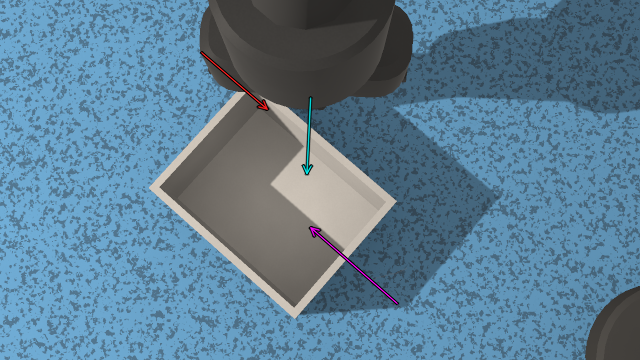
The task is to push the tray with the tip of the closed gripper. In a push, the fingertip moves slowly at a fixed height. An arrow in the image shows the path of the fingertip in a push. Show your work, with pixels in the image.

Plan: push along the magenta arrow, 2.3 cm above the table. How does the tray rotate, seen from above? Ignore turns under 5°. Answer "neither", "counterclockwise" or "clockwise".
Center of mass: (276, 201)
Path: (397, 303) to (310, 227)
Looking along the push, its line passes 0.2 cm right of the center of mass.
That leaves almost no lever to turn it.
Answer: neither
